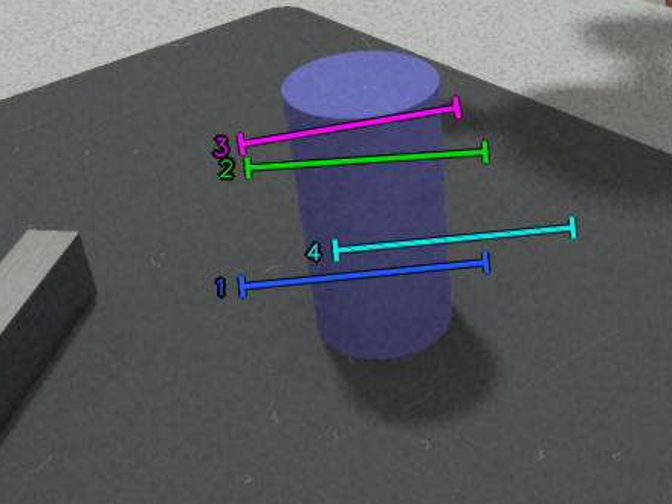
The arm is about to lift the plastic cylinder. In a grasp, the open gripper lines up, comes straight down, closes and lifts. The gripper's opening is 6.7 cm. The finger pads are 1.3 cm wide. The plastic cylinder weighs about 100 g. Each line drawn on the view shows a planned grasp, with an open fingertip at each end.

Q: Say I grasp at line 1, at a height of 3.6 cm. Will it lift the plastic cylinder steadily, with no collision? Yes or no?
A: No
